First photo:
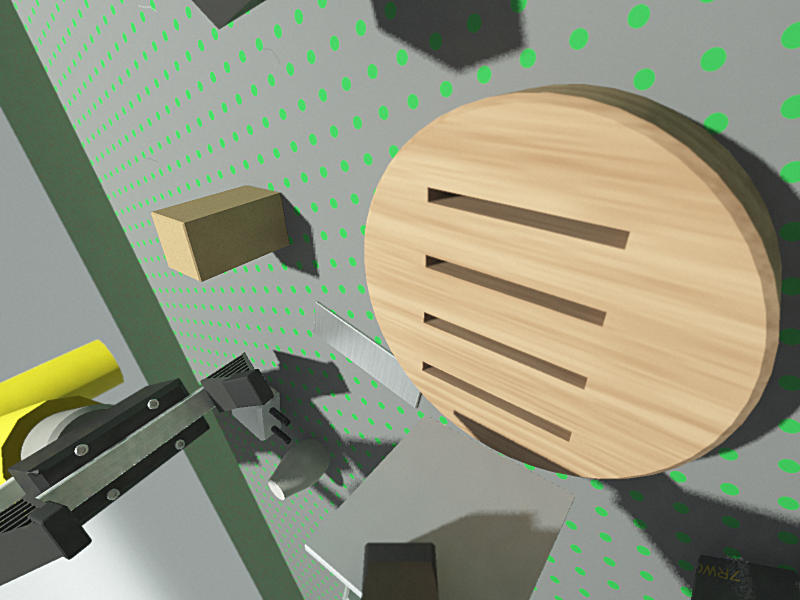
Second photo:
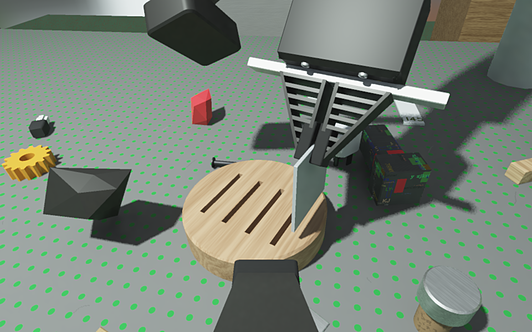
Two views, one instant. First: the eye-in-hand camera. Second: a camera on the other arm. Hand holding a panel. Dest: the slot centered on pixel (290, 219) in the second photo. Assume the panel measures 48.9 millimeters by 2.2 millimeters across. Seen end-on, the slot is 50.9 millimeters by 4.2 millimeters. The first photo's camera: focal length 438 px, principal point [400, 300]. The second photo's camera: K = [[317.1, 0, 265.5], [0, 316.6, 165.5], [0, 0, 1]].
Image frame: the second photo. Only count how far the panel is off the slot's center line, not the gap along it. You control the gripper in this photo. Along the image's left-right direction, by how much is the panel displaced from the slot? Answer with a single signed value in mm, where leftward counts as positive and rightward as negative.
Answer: -13 mm
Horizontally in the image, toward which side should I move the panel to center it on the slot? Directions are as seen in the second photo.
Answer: The left.
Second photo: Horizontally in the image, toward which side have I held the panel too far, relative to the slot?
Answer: The right.
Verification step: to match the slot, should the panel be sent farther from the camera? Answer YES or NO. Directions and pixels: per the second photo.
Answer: NO
